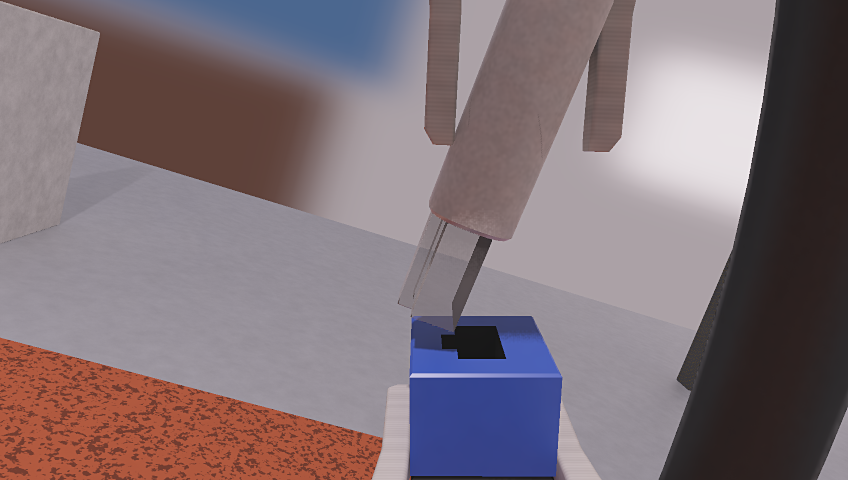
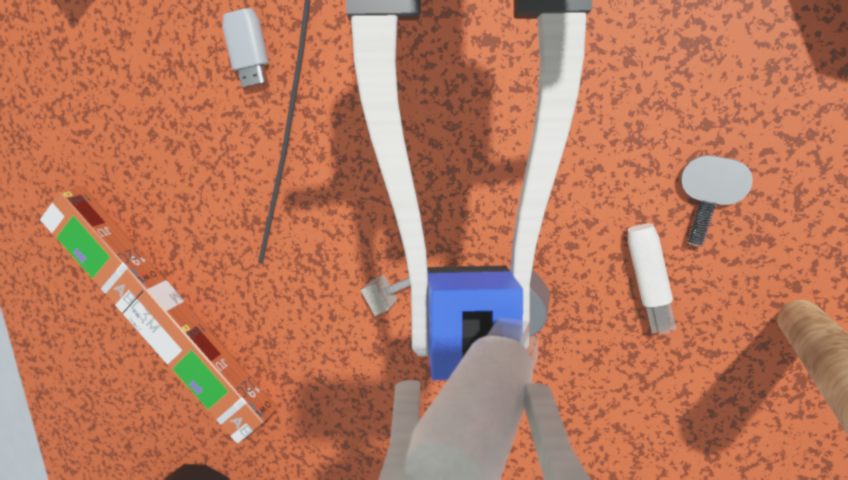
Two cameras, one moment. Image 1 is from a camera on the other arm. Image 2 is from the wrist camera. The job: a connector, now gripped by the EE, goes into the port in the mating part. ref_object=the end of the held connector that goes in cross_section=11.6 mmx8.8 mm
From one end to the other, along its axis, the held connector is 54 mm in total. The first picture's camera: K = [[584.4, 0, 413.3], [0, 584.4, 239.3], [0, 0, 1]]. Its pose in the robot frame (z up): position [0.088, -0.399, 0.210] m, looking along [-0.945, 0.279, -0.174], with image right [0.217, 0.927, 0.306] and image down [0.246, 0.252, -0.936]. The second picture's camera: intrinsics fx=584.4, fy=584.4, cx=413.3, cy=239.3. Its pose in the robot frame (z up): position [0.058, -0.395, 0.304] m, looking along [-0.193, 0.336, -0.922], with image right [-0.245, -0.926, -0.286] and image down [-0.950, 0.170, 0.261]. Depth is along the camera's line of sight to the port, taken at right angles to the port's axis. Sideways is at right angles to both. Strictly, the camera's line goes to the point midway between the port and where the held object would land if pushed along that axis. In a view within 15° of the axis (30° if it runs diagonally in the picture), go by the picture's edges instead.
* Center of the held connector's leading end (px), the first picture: (431, 310)
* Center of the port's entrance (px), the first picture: (478, 341)
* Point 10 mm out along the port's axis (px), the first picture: (479, 279)
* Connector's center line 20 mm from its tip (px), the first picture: (481, 189)
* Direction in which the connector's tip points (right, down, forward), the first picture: [-0.35, 0.90, 0.25]
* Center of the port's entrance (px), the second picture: (477, 335)
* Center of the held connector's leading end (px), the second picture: (513, 344)
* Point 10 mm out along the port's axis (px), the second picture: (483, 352)
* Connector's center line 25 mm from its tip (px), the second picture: (488, 391)
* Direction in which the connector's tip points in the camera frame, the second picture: [0.33, -0.18, 0.93]
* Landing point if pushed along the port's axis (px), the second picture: (508, 336)
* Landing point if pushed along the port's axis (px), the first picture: (431, 340)
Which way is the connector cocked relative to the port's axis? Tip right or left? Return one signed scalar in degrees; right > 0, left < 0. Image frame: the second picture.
18.6
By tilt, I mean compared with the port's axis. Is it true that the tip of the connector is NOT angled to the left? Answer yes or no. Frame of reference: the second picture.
yes
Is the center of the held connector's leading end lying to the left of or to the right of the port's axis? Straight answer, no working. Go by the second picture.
Right
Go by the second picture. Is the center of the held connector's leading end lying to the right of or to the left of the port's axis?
Right
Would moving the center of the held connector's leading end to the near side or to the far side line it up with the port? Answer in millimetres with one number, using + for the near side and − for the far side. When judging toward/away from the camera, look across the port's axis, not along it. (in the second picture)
3.0
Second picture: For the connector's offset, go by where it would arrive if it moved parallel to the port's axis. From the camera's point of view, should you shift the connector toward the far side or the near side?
The near side
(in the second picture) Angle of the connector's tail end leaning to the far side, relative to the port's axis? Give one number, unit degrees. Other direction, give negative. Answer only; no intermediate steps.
-9.0
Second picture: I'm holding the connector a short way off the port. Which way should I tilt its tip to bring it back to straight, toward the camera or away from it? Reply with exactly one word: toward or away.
toward
